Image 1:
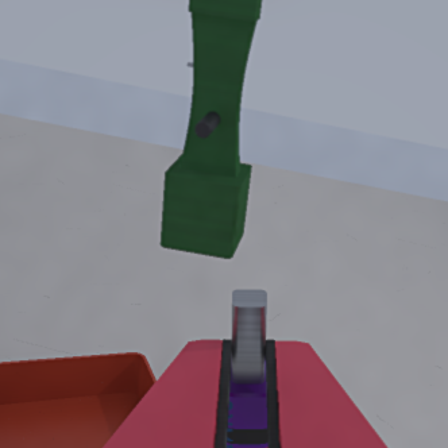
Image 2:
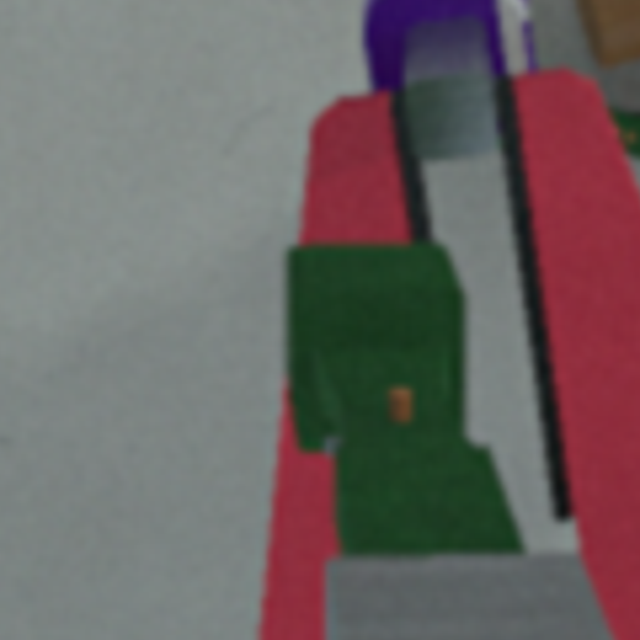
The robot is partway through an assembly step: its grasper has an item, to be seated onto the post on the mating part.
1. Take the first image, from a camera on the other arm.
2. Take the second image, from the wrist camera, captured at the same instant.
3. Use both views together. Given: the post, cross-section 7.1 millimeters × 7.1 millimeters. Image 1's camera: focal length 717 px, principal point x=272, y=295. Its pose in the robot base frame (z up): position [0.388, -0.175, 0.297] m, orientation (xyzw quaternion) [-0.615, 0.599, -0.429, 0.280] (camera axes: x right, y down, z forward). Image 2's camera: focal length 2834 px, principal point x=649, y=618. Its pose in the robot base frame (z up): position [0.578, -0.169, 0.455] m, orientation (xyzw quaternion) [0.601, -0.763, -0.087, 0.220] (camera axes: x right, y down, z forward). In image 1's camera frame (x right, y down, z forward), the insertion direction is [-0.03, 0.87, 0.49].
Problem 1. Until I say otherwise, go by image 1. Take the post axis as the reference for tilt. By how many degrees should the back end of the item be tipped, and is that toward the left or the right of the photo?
6°, toward the left.

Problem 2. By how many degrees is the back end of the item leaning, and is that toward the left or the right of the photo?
6°, toward the right.

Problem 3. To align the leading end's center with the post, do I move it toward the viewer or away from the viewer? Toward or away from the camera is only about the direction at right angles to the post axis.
Away

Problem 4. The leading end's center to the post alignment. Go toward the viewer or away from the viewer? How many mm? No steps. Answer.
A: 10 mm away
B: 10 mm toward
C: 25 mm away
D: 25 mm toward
A

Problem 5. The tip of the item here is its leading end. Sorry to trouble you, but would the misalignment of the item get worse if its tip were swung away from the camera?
No

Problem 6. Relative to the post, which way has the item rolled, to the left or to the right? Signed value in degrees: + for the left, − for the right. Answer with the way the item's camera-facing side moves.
+9

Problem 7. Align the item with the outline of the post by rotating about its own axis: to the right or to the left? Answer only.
Right
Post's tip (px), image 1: x=249, y=297
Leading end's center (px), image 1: x=203, y=240
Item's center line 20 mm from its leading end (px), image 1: x=213, y=129
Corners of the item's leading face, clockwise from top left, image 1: x=177, y=221, x=244, y=233, x=231, y=260, x=158, y=247
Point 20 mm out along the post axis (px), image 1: x=250, y=206
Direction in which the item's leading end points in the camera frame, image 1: [-0.13, 0.88, 0.46]
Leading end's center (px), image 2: x=367, y=321
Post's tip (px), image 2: x=451, y=117
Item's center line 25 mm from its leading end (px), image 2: x=394, y=422
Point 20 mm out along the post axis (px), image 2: x=453, y=188
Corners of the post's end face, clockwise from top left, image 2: x=402, y=81, x=488, y=69, x=500, y=152, x=415, y=164
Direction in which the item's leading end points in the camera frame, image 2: [-0.17, -0.38, 0.91]
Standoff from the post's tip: 18 mm
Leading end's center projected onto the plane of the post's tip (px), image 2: x=371, y=250
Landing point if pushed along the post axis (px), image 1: x=205, y=324

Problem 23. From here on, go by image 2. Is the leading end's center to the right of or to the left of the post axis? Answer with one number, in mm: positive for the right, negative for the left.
-7

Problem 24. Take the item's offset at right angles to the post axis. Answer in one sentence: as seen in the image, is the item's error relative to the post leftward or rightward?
Its error is leftward.
